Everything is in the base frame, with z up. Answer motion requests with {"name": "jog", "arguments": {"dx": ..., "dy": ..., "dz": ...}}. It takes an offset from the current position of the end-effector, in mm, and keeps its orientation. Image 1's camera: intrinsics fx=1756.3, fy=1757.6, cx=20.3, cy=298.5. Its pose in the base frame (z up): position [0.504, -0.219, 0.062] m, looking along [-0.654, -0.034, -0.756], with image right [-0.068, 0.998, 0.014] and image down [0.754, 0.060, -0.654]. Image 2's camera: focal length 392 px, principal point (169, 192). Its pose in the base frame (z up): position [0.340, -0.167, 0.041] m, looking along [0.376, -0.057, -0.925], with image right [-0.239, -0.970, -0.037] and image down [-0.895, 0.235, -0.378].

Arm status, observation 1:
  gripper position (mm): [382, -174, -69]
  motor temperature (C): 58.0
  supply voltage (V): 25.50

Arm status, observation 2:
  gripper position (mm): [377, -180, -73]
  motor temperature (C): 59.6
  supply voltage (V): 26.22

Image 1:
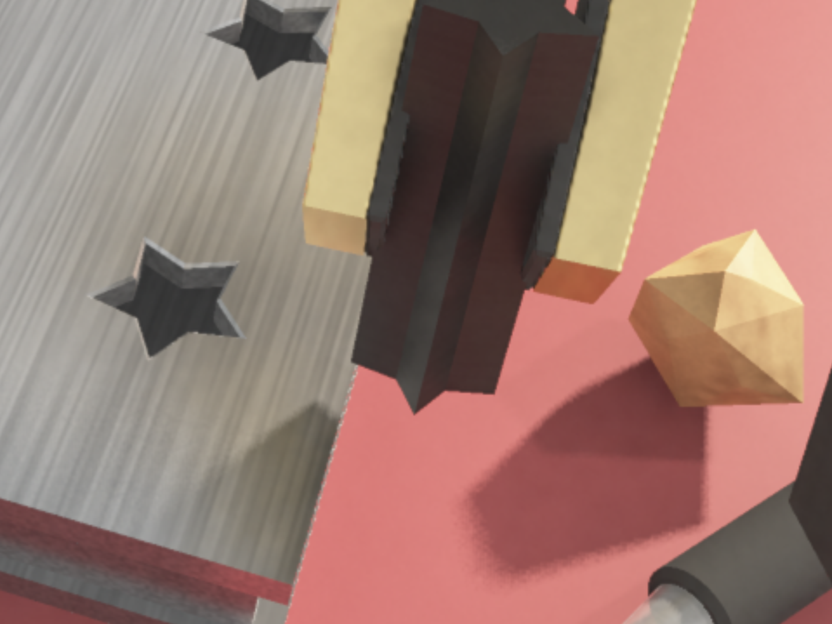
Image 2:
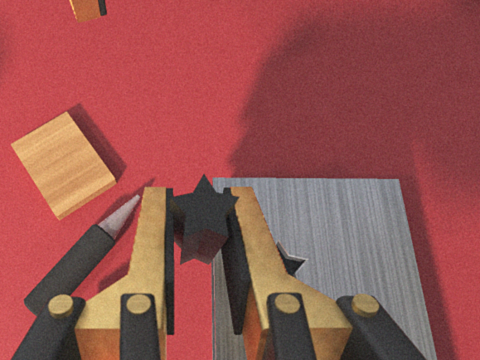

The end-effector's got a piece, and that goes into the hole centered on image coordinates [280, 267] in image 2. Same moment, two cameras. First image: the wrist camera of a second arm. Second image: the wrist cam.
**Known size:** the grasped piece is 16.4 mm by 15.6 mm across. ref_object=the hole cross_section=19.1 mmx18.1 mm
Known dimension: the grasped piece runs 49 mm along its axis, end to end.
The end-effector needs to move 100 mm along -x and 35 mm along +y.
{"name": "jog", "arguments": {"dx": -100, "dy": 35, "dz": 0}}
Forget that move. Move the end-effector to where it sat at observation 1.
{"name": "jog", "arguments": {"dx": 5, "dy": 6, "dz": 4}}
